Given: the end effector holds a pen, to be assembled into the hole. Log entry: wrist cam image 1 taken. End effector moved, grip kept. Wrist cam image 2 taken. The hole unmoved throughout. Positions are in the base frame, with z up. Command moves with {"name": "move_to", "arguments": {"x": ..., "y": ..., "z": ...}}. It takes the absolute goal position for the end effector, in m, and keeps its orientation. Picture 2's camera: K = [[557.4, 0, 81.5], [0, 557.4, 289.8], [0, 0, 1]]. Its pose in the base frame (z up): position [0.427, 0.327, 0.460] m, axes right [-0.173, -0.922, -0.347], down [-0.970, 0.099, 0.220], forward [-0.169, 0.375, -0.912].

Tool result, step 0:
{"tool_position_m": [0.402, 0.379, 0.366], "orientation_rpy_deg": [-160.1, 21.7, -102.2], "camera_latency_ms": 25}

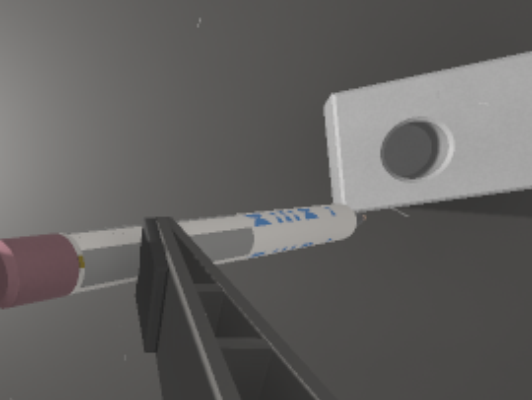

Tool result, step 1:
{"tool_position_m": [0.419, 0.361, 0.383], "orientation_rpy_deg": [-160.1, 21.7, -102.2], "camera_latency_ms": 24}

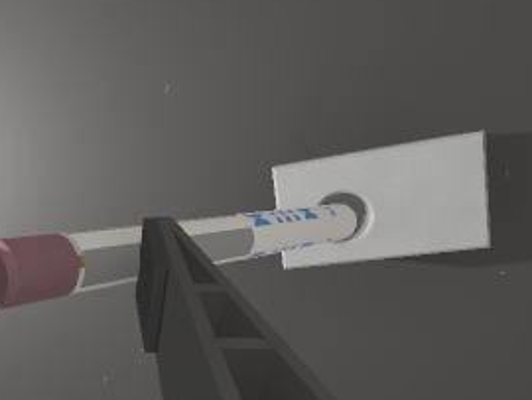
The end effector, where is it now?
[0.419, 0.361, 0.383]
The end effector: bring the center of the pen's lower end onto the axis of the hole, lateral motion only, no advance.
{"name": "move_to", "arguments": {"x": 0.417, "y": 0.365, "z": 0.383}}
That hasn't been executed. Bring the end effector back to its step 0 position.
{"name": "move_to", "arguments": {"x": 0.402, "y": 0.379, "z": 0.366}}
